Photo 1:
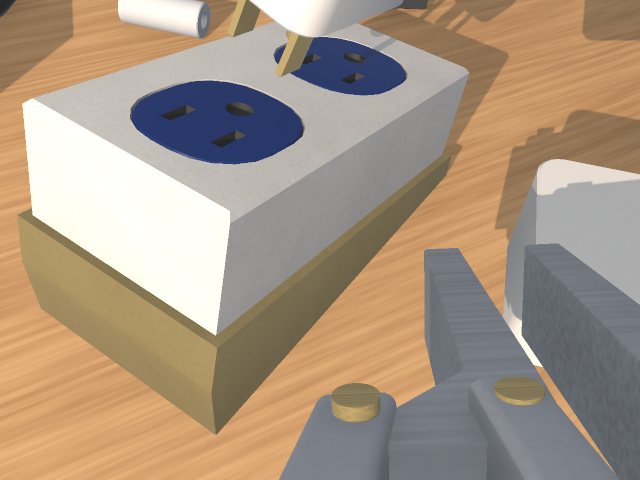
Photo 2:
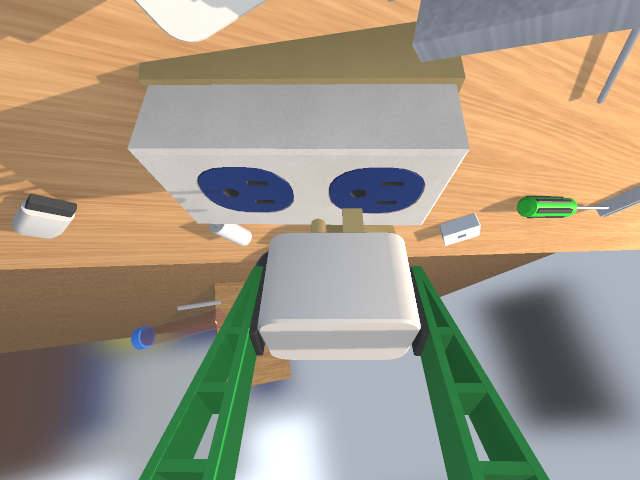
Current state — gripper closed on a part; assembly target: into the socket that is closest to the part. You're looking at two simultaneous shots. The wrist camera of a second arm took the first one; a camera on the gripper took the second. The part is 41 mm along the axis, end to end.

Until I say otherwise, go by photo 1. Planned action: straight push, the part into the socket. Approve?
No. Swing the part's back end 12° left and 10° away from the camera, pivoting on its tip. Shift the part 0.010 m left and 0.010 m toward the camera. Then slide it straight in.
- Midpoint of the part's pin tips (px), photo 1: (278, 46)
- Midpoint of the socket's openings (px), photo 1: (220, 117)
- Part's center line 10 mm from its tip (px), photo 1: (296, 3)
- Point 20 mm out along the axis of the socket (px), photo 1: (230, 18)
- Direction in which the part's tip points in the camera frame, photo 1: [-0.39, 0.63, 0.68]
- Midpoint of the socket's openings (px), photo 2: (375, 193)
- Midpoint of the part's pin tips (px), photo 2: (335, 222)
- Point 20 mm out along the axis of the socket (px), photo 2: (377, 245)
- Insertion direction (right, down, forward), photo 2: [0.02, -0.92, 0.39]
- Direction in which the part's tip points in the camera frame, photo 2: [0.01, -0.79, 0.62]
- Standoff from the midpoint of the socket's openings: 0.012 m
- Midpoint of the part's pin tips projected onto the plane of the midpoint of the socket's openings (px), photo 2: (335, 190)
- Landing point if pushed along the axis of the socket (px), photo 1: (270, 101)

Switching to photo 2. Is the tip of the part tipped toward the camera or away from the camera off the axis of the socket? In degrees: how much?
Away, 15°

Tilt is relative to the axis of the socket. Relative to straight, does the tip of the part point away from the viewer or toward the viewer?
away
